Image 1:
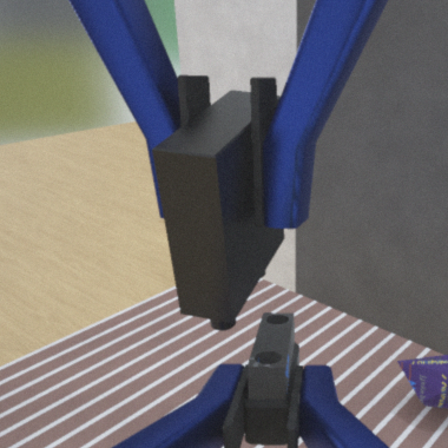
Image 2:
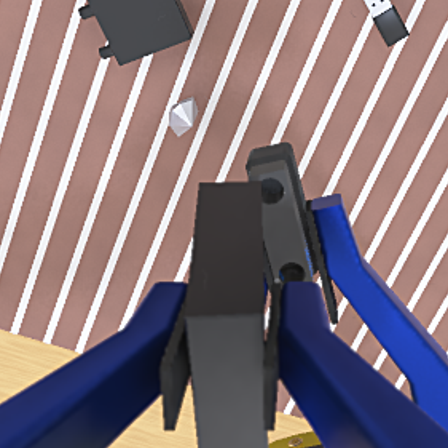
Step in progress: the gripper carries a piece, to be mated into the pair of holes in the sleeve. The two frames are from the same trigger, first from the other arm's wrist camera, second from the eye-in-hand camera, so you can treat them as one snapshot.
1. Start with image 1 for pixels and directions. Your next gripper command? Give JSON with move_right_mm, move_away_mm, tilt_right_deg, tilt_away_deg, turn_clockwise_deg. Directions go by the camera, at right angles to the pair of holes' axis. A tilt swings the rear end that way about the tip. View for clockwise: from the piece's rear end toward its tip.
{"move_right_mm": 8.8, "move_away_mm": -7.5, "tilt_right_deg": 2, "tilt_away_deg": 15, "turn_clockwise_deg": -13}

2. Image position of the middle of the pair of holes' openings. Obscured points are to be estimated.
(273, 337)

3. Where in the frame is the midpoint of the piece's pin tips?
(240, 297)

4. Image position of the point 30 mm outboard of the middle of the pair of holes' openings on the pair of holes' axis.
(270, 233)

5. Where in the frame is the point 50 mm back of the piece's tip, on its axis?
(224, 126)

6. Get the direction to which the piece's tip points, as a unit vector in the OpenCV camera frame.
[-0.04, 0.81, 0.59]

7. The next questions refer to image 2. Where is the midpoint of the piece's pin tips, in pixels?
(234, 233)

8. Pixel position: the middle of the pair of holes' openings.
(281, 233)

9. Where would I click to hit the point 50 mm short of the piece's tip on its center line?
(230, 392)

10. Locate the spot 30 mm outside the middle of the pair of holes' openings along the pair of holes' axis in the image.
(275, 284)

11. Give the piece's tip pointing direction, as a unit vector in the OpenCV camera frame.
[-0.09, -0.51, 0.85]

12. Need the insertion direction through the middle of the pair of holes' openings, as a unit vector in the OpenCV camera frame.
[-0.02, -0.28, 0.96]

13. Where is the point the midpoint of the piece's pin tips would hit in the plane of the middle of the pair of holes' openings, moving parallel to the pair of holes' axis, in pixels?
(238, 220)

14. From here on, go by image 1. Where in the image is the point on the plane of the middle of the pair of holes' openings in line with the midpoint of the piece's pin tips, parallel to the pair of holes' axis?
(241, 327)

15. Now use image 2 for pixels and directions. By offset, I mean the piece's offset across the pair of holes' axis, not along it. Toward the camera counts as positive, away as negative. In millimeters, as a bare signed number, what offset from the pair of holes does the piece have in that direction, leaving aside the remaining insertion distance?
1.6
